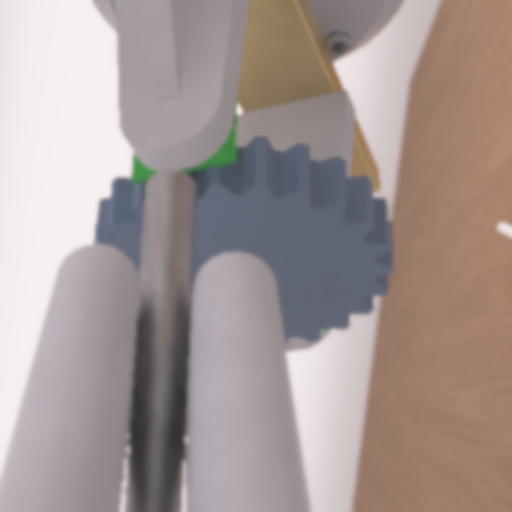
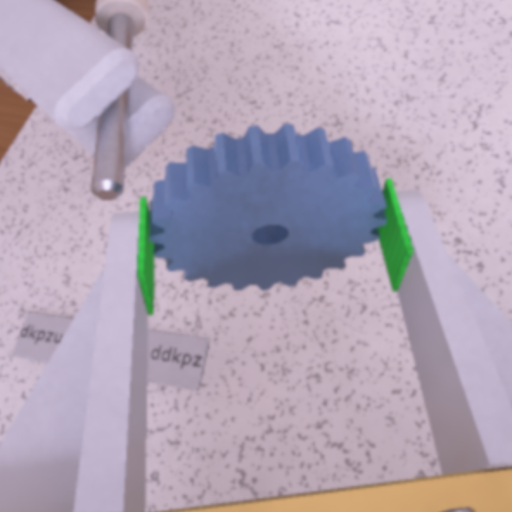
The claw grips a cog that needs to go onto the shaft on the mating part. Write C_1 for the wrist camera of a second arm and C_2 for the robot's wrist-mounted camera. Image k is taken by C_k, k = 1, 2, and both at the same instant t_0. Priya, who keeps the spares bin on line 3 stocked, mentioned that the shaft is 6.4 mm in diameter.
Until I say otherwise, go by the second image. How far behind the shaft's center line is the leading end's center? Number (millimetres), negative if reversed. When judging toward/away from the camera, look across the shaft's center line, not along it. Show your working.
The second image: leading end at (265,199), shaft at (106,195)
The first image: leading end at (241,275), shaft at (172,178)
Let g be the gap along the axis, d the offset away from the second image's camera, and s the offset to the right in the second image
s ≈ 31.0 mm
In the second image it looks -0.6 mm out along the axis: 0.81 g + 0.57 d - 0.09 s = -0.6
In the first image it looks 11.0 mm across the axis (right is positive): 0.89 d + 0.46 s = 11.0
Solving: g = 5.3 mm, d = -3.7 mm
Final answer: -3.7
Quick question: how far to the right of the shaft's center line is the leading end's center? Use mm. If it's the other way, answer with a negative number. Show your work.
Leading end at (265,199), shaft at (106,195)
Gap along the axis ≈ 5.3 mm
Pushed straight on, it lands at (262,177)
Its miss has a component of 156.1 px to the right
Scale that way ≈ 5.04 px/mm
Offset = 156.1 / 5.04 = 31.0 mm
Final answer: 31.0
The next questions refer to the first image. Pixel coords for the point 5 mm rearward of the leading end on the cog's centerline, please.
(242,247)
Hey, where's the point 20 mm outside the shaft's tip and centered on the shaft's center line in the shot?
(179,57)
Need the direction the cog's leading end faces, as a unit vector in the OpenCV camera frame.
[-0.04, 0.88, -0.48]
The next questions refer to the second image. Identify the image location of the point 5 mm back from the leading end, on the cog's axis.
(268,220)
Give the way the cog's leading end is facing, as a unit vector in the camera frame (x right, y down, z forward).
[-0.12, -0.73, 0.67]
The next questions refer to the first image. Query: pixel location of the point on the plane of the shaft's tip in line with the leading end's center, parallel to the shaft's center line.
(240,306)
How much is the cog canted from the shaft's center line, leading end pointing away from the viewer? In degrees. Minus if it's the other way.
0
